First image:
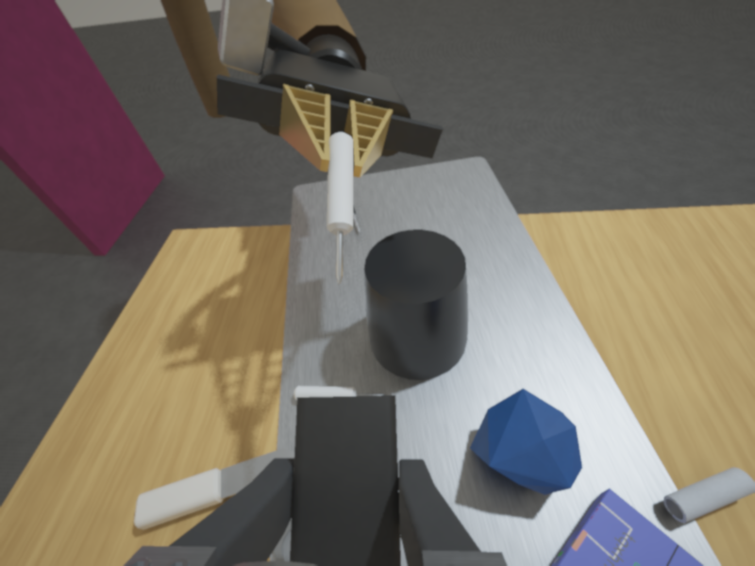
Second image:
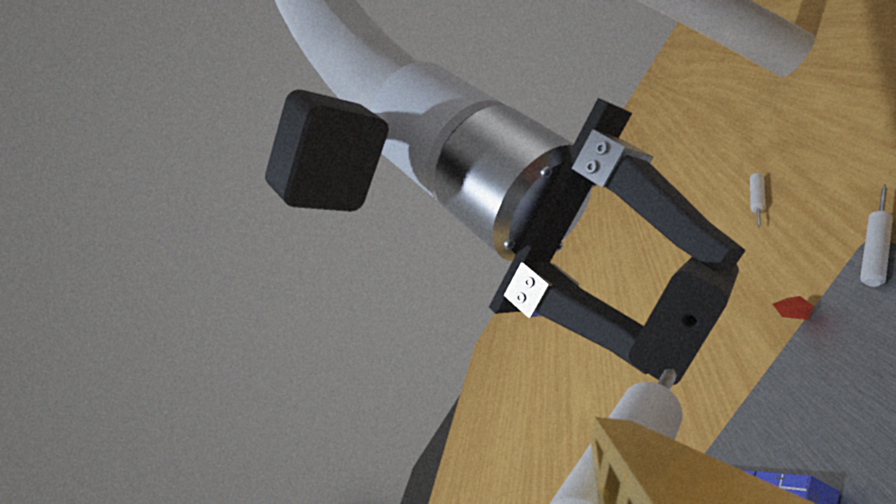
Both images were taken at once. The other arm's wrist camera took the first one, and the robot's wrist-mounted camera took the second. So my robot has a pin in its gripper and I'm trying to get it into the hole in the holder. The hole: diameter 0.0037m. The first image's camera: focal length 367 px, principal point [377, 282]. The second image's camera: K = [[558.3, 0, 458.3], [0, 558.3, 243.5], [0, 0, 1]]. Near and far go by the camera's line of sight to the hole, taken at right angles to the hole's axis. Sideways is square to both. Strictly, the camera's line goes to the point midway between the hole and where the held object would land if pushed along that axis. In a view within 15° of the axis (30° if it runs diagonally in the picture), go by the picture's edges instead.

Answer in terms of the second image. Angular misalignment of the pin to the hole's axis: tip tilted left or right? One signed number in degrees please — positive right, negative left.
0
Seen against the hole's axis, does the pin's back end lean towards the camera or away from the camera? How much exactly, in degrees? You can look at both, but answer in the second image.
0 degrees
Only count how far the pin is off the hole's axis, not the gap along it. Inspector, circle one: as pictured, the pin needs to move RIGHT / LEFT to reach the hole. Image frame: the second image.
Left
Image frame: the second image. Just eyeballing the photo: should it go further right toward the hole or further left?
It should go further left.
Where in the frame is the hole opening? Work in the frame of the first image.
[336, 396]
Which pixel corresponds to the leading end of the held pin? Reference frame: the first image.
[339, 285]
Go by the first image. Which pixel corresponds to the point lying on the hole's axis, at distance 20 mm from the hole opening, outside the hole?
[337, 343]
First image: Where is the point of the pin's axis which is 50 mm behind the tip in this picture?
[340, 182]
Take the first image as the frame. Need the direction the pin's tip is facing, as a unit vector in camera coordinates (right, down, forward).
[0.02, 0.95, -0.30]
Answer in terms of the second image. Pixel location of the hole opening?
[690, 321]
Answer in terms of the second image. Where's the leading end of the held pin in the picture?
[672, 369]
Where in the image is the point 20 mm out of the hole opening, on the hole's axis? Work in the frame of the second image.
[680, 337]
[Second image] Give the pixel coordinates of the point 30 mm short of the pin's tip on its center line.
[648, 416]
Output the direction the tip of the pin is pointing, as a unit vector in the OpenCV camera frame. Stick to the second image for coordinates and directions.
[0.49, -0.11, 0.87]
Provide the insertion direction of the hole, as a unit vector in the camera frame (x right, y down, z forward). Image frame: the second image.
[0.49, -0.11, 0.87]
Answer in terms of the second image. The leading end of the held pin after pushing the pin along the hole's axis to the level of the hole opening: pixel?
[695, 325]
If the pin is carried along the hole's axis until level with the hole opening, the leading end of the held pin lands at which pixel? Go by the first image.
[337, 396]
